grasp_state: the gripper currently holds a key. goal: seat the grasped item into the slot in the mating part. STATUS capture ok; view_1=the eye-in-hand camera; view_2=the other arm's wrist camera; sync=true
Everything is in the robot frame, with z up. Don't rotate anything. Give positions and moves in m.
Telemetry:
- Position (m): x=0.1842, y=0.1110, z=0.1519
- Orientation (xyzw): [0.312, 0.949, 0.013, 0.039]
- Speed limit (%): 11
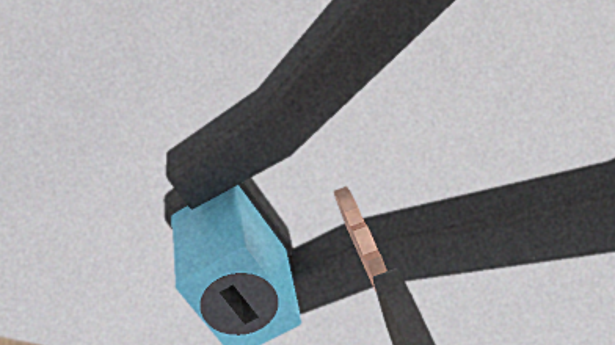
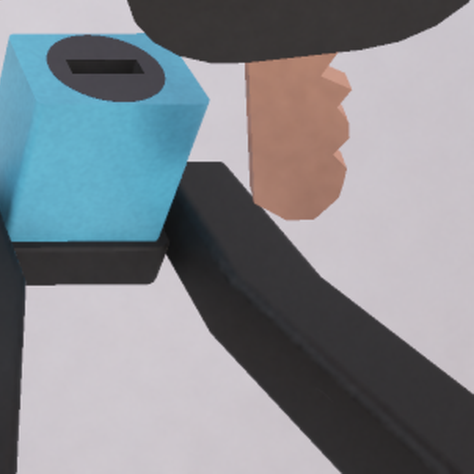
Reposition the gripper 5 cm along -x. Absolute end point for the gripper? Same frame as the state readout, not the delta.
x=0.1342, y=0.1110, z=0.1519

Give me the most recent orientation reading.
[0.312, 0.949, 0.013, 0.039]
